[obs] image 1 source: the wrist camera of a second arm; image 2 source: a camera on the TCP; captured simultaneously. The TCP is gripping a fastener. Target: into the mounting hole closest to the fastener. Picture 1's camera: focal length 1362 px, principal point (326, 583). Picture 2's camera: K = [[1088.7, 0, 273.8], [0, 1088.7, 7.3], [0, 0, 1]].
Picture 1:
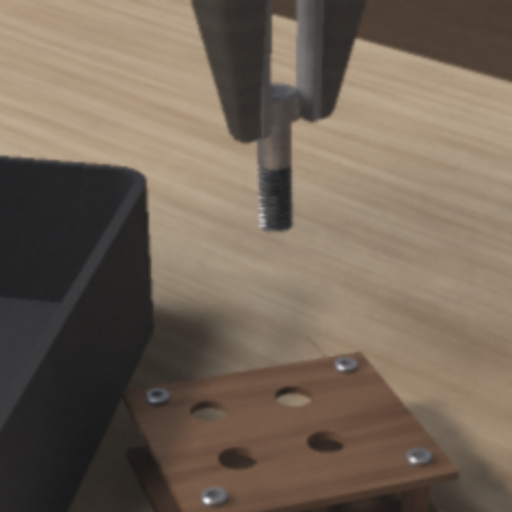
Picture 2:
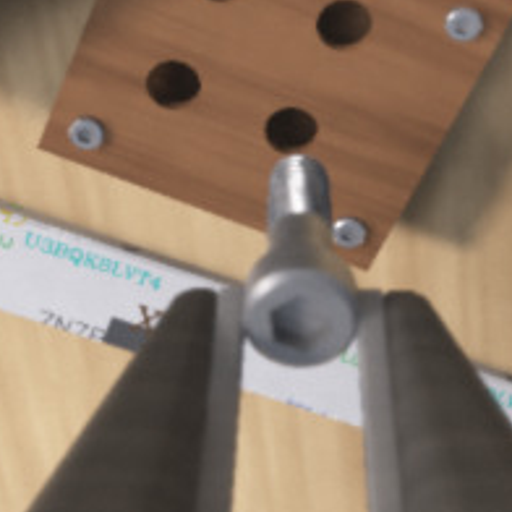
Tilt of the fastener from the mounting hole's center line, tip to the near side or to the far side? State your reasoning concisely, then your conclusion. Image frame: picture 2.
If it were straight, the fastener would be seen about 32° from end-on
It's seen about 29° from end-on
Its tail end leans 32 - 29 = 3° to the near side, so its tip points to the far side
Answer: Far side
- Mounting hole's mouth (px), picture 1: (293, 396)
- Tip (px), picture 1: (276, 226)
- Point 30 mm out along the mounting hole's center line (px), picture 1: (297, 250)
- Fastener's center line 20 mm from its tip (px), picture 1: (273, 109)
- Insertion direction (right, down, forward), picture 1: [-0.04, 0.78, 0.62]
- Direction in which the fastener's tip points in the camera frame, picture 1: [0.00, 0.81, 0.59]
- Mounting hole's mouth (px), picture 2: (344, 25)
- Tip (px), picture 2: (299, 180)
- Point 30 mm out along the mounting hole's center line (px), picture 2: (354, 144)
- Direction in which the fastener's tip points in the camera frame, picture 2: [0.02, -0.34, 0.94]
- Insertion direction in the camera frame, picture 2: [0.02, -0.39, 0.92]
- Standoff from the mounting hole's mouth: 36.3 mm
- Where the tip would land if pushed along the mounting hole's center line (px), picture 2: (300, 28)
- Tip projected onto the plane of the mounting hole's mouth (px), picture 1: (273, 407)
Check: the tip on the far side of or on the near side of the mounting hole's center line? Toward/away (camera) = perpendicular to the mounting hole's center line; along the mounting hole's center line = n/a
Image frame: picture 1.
Near side
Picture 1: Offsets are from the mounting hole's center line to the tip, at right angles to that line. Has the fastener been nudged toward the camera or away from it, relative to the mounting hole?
Toward it
